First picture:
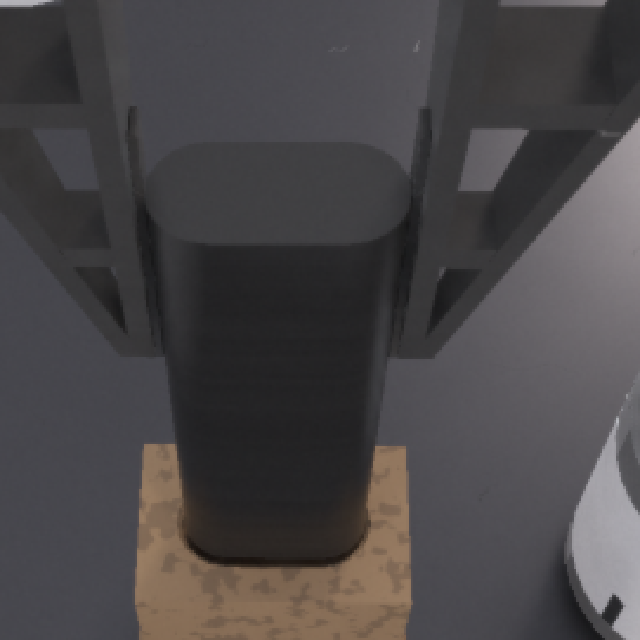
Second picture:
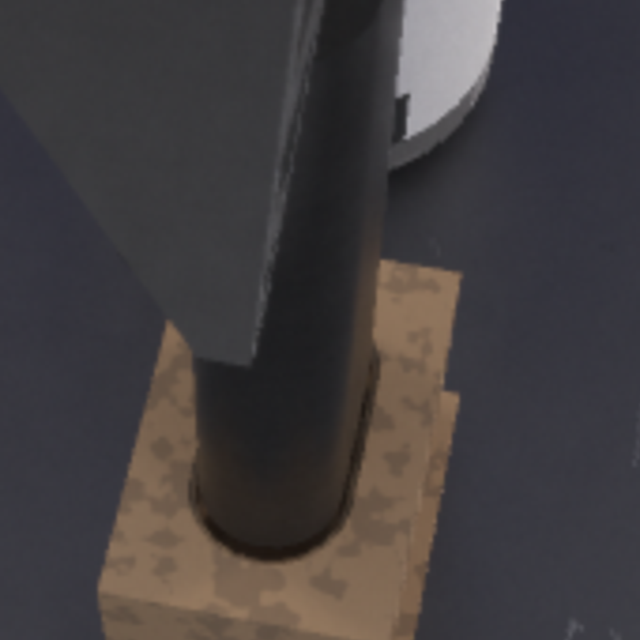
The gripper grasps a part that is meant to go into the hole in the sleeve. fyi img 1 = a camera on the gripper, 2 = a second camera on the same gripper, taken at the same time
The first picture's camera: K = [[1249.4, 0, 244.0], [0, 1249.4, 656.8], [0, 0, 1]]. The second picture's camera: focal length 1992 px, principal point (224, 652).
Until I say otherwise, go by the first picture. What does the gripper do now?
It's lined up and straight, so guide it straight in.
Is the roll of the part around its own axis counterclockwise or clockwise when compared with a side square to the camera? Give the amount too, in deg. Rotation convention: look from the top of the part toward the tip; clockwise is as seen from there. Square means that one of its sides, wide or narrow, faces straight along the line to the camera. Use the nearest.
0°
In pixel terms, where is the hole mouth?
(273, 521)
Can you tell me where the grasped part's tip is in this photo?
(275, 518)
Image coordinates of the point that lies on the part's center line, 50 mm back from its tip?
(276, 308)
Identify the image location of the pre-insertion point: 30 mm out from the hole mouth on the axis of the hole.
(274, 411)
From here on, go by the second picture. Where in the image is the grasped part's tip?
(286, 419)
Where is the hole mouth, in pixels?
(285, 427)
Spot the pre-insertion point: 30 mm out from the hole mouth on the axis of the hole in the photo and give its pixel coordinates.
(289, 249)
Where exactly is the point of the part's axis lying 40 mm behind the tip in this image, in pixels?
(292, 167)
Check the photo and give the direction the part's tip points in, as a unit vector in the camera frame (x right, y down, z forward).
[0.02, 0.39, 0.92]
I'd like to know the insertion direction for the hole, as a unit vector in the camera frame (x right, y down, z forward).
[0.02, 0.39, 0.92]
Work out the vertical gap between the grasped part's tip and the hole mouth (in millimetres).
1.1 mm
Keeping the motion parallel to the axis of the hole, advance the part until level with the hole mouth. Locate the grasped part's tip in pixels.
(286, 425)
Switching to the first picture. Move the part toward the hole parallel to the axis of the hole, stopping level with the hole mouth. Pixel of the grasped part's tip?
(274, 521)
